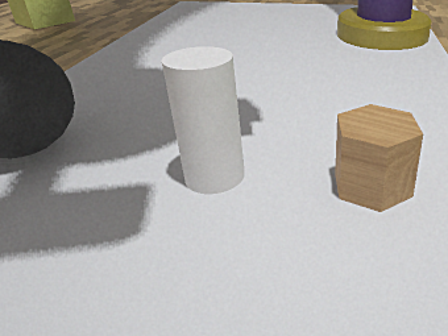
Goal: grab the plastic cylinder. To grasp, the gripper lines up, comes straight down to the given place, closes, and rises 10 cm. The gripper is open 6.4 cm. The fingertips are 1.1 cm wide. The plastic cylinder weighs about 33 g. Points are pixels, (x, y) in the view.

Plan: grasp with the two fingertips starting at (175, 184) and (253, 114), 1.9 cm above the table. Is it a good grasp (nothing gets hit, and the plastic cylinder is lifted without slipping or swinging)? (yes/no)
yes
